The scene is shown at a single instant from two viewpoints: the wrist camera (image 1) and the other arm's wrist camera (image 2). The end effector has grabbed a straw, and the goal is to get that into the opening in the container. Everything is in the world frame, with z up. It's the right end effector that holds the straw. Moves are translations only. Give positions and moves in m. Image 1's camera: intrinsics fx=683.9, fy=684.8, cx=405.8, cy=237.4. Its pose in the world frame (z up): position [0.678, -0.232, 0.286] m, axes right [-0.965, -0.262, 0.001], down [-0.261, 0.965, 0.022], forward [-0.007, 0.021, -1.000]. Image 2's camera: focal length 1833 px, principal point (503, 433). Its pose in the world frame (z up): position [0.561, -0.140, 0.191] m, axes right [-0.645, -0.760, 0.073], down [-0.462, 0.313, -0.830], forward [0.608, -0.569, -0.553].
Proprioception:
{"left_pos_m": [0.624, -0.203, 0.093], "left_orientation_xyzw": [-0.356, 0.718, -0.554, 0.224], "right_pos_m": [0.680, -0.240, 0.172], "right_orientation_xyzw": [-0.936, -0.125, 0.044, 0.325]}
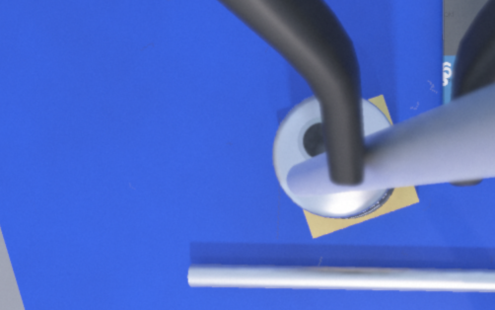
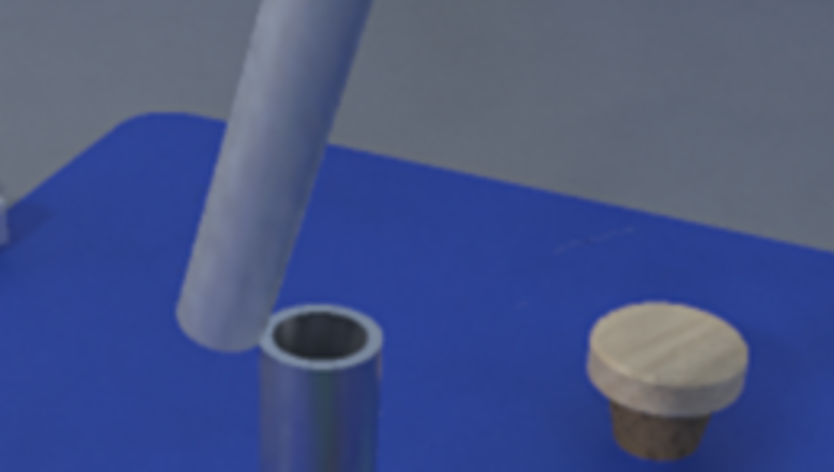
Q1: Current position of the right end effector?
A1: [0.680, -0.240, 0.172]
